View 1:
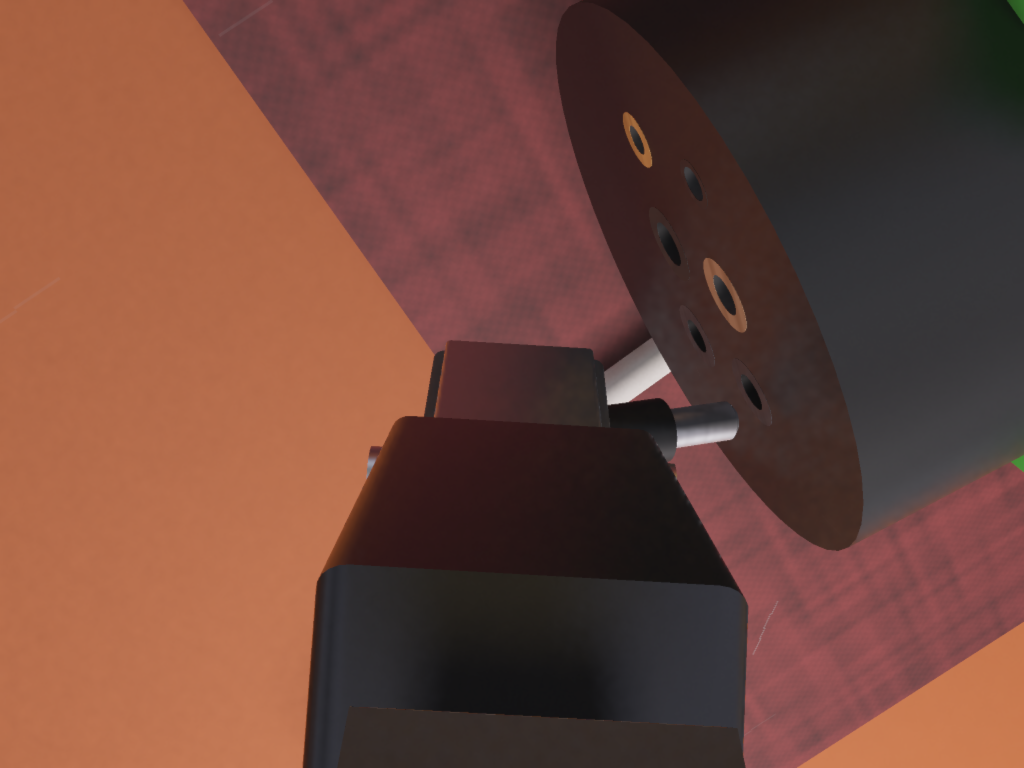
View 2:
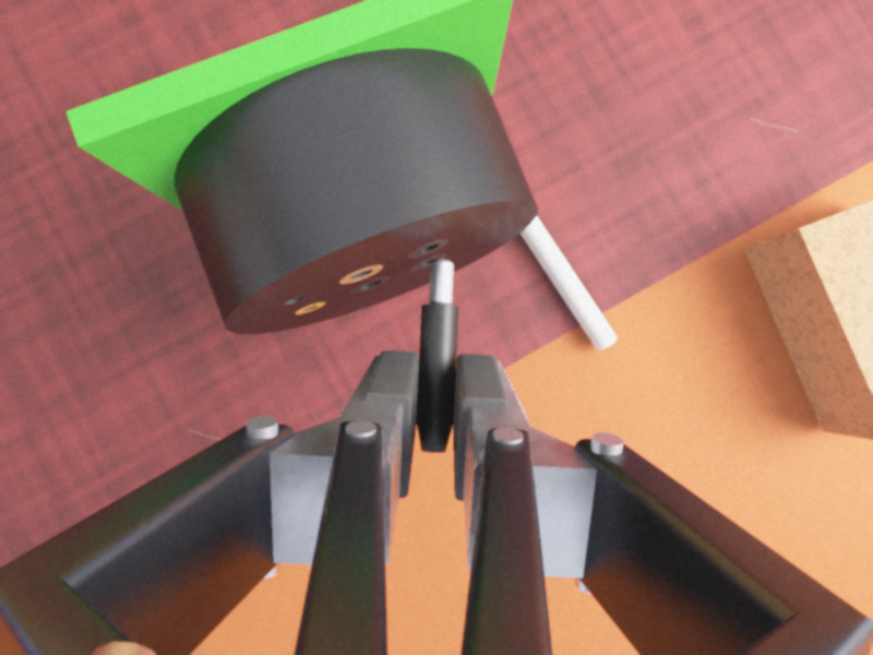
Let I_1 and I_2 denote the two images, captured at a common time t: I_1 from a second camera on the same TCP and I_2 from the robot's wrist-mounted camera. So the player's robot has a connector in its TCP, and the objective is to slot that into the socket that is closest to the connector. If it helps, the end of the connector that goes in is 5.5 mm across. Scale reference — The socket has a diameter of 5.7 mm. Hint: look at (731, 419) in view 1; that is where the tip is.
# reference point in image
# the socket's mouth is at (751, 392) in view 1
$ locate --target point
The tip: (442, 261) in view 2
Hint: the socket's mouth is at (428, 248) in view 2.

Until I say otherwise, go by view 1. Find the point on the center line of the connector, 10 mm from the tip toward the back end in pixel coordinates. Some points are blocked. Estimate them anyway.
(668, 429)

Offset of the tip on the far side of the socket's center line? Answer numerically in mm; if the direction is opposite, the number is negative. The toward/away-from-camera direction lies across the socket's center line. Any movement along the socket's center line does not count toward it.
0.6

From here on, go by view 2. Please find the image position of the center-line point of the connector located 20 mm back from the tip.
(438, 344)

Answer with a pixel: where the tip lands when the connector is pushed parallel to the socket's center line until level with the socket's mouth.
(435, 244)

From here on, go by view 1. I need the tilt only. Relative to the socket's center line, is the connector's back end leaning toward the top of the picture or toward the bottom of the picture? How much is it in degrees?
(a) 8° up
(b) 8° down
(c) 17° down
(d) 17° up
d

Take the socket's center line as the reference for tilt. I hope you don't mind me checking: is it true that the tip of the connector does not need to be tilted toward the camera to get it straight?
No

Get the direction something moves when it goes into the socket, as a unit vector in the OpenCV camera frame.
[0.89, -0.45, 0.07]

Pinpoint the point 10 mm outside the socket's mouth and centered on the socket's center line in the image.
(689, 424)

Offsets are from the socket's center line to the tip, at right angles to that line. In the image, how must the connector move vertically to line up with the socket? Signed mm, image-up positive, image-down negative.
+2.2 mm

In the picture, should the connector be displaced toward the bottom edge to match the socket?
No

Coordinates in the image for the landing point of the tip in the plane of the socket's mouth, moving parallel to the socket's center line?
(758, 406)

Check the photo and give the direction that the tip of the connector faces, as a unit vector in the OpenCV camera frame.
[0.94, -0.12, 0.31]

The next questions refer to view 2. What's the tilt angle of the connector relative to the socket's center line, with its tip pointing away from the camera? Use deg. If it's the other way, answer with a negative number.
3

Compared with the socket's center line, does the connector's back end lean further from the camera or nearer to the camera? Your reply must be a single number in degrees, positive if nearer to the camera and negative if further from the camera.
3
